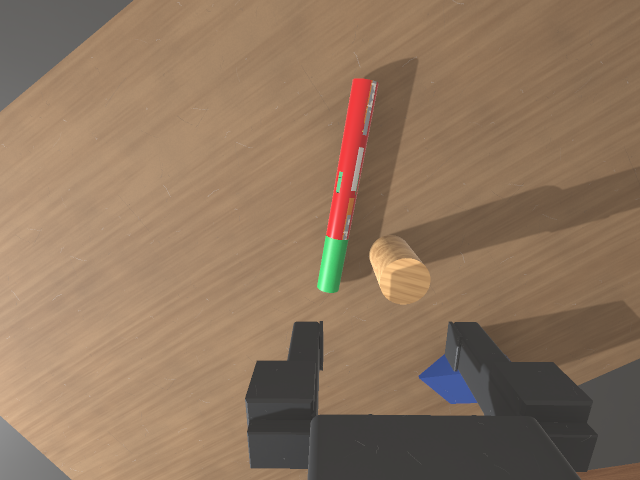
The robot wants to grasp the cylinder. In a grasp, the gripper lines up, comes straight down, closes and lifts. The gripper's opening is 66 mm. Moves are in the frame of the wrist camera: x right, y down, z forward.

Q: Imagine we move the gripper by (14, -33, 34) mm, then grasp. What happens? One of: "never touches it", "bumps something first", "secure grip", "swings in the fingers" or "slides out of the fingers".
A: secure grip

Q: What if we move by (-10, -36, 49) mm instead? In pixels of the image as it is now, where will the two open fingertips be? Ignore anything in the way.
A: (308, 264) and (404, 264)

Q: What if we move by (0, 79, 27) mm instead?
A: (322, 450) and (429, 451)
